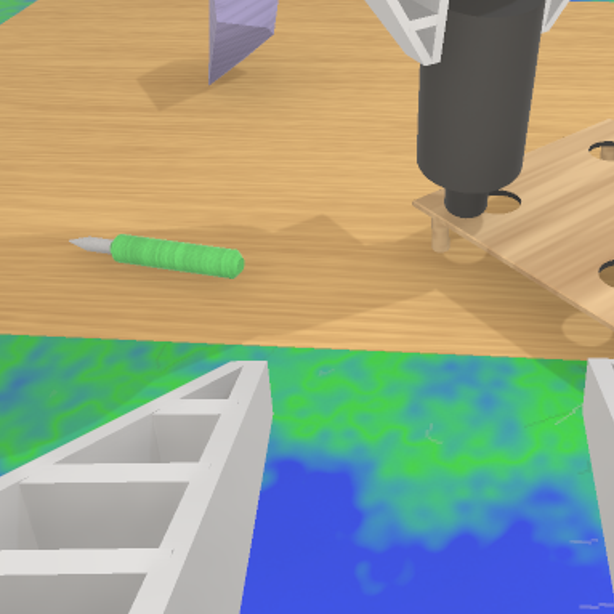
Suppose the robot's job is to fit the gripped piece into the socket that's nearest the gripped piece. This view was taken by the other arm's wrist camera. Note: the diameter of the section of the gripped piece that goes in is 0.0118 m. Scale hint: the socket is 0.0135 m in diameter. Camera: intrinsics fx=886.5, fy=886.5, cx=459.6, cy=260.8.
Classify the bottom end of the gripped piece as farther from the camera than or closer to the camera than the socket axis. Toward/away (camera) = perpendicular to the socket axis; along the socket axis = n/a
Closer

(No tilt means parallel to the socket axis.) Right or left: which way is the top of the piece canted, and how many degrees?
Right, 4 degrees

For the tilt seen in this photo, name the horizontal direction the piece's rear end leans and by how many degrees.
Right, 4°

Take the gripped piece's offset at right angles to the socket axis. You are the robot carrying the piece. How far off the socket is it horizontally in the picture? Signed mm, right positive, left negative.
-9 mm

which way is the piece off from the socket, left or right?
left

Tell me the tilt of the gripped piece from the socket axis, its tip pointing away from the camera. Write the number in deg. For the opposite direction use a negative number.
10

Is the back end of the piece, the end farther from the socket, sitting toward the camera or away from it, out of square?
Toward the camera

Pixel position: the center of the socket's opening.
(497, 201)

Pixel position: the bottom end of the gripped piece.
(465, 204)

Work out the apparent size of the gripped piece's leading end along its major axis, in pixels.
41

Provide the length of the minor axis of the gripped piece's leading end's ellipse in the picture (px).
26

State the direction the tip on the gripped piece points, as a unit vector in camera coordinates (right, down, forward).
[-0.06, 0.72, 0.69]

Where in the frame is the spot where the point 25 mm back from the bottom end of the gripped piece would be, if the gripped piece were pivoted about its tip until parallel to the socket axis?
(464, 121)

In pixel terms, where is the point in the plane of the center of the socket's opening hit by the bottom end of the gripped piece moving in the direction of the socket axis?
(465, 211)

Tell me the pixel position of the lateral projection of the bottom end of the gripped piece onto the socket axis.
(497, 195)

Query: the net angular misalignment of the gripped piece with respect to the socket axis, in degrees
11
